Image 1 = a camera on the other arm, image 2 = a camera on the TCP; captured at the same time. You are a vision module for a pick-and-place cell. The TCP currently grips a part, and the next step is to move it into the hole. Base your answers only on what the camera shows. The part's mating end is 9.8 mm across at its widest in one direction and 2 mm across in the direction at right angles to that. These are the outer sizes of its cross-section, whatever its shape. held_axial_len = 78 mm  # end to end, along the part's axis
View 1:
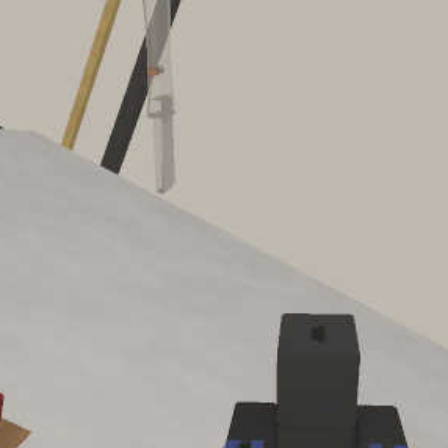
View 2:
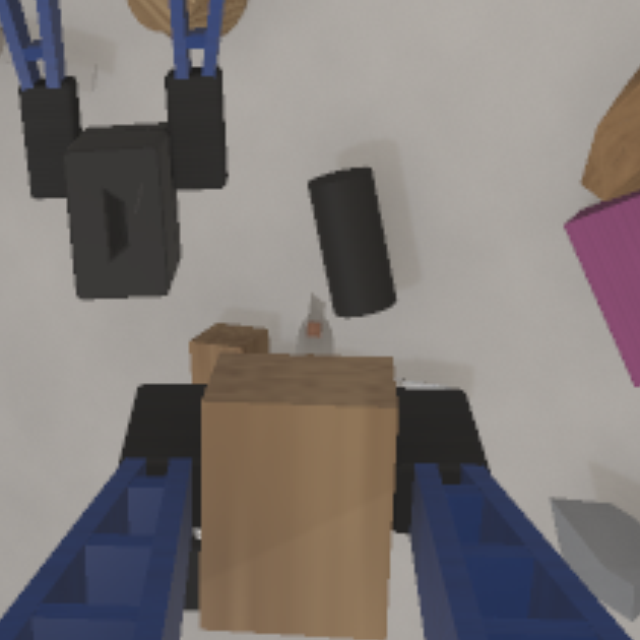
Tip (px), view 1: (165,188)
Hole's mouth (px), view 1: (318,332)
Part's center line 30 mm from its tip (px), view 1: (157,21)
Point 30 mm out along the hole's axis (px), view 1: (324,180)
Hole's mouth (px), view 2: (116,225)
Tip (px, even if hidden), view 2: (317,325)
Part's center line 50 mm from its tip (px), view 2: (305,430)
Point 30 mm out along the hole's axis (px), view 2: (88,274)
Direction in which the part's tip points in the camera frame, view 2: [0.16, -0.30, 0.94]
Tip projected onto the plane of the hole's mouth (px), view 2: (316,275)
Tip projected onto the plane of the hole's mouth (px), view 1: (172,314)
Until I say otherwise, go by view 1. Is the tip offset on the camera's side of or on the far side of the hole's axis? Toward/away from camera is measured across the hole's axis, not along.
Far side
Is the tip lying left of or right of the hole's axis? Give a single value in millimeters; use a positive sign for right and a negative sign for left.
-31.3
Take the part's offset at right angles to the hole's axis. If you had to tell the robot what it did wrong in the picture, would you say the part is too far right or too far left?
I'd say it's too far left.
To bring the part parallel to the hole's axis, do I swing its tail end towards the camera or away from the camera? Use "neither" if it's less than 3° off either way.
Away
